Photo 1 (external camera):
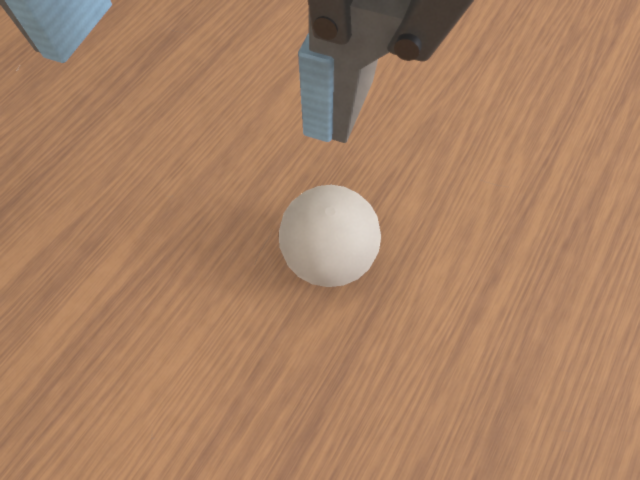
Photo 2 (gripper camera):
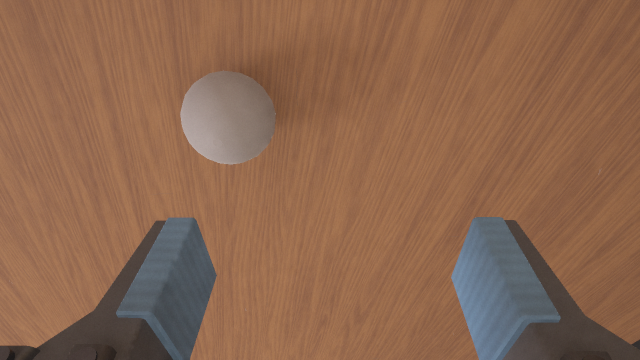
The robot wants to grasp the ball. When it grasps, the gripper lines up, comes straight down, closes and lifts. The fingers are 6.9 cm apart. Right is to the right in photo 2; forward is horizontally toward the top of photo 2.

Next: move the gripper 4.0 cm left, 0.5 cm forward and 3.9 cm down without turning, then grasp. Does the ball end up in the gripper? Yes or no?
No
